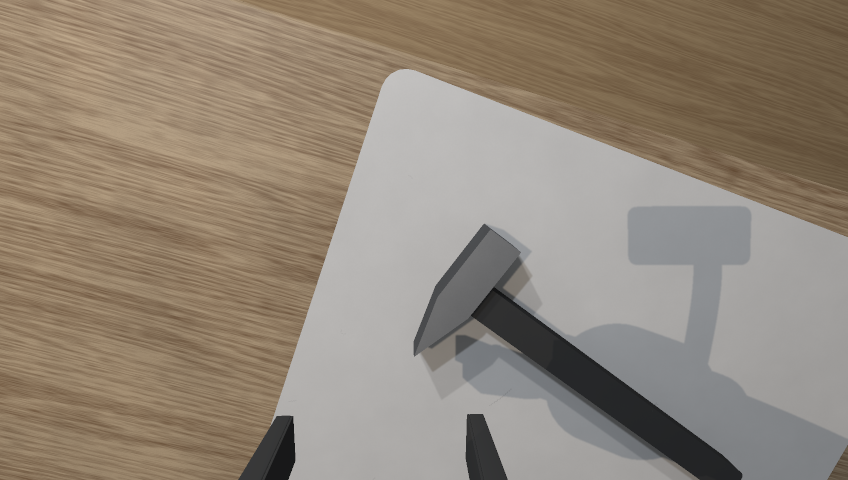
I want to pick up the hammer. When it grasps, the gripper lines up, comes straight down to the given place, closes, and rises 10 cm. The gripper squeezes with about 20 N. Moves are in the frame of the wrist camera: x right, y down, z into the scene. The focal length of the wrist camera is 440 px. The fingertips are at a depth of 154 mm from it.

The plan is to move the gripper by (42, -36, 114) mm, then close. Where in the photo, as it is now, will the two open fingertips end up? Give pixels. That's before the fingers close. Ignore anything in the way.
(419, 294) and (517, 294)

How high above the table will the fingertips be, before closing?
27 mm

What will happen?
The fingers miss it, and close on air.

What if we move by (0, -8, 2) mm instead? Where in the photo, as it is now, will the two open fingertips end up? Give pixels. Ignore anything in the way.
(295, 413) and (465, 411)

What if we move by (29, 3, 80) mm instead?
(394, 375) and (506, 375)

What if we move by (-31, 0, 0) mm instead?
(206, 438) and (379, 436)

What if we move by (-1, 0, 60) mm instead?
(328, 382) and (451, 381)
